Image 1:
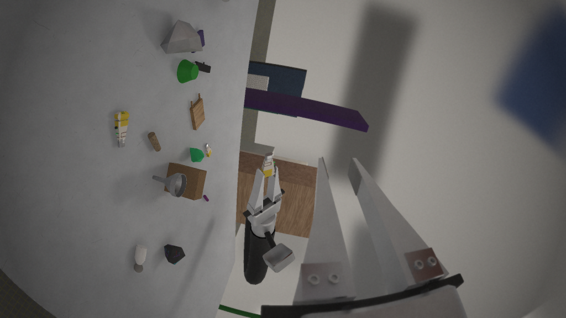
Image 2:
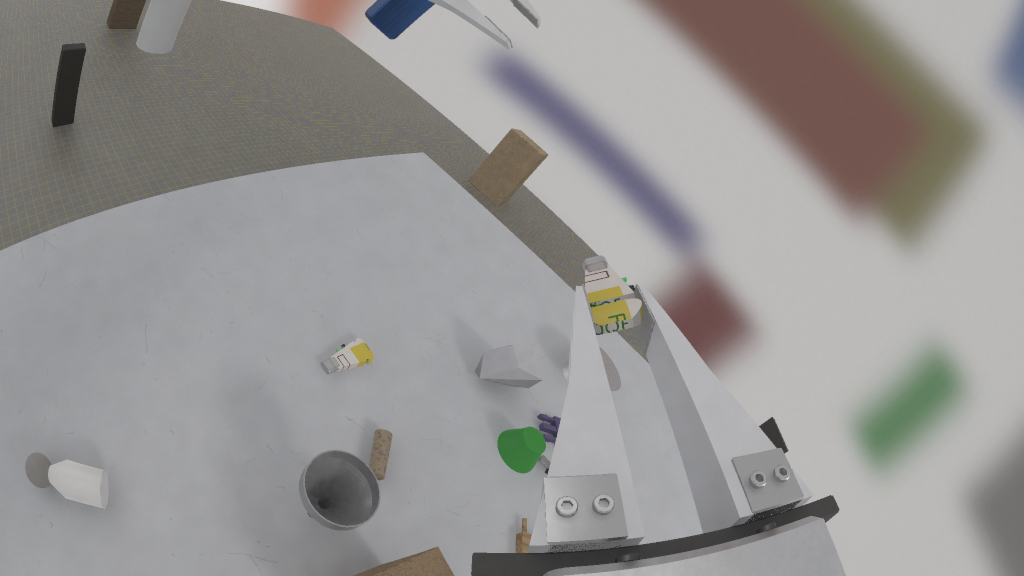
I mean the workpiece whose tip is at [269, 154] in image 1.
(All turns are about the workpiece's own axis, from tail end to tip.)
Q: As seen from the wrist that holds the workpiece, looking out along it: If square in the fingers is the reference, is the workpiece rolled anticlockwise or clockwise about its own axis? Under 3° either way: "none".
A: Anticlockwise
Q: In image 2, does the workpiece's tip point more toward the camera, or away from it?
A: Away
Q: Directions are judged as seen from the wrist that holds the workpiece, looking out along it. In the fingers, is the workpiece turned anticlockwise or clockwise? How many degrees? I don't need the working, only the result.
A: Anticlockwise, 16°
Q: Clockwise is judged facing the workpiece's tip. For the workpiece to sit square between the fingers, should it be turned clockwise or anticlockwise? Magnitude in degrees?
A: Anticlockwise, 16°
